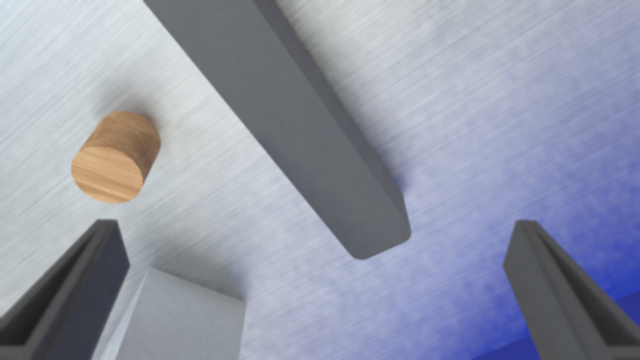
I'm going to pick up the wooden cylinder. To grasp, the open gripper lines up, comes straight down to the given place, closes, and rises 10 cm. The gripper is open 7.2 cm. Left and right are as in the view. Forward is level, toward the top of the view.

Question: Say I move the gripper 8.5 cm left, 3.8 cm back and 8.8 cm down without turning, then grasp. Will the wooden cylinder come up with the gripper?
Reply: Yes.
